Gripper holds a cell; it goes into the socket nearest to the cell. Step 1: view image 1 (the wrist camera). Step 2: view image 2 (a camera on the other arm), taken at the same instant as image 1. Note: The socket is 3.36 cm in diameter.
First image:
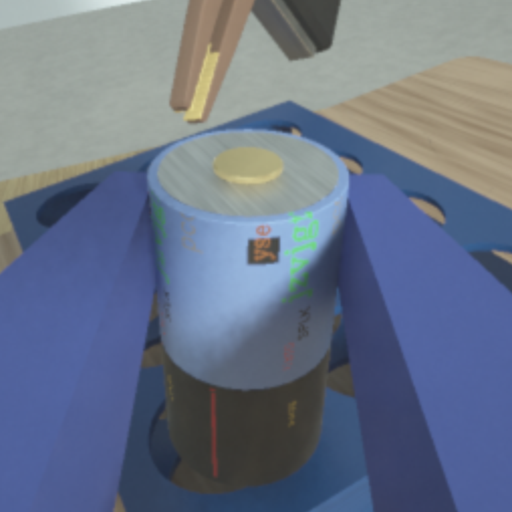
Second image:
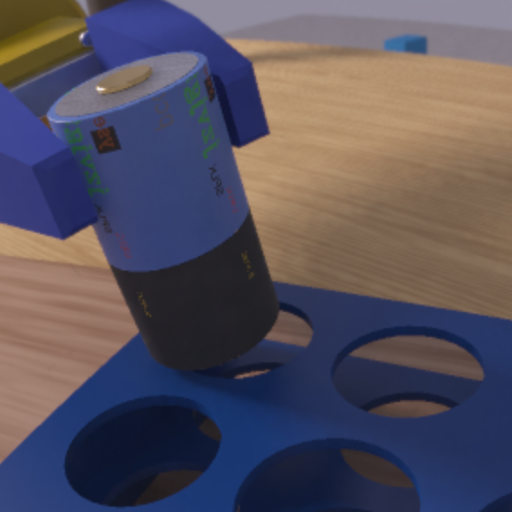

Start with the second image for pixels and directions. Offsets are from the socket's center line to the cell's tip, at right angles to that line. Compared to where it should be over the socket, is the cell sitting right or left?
left

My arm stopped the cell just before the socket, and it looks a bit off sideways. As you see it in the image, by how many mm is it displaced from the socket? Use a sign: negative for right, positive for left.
+6.8 mm

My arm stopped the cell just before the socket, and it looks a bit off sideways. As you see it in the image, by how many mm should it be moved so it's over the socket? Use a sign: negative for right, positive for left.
-6.8 mm

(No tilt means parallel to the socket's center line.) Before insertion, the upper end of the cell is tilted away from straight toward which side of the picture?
Left

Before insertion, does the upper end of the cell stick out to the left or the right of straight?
left

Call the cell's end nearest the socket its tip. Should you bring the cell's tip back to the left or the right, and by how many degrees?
The left, 8°

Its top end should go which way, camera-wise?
Away from the camera.
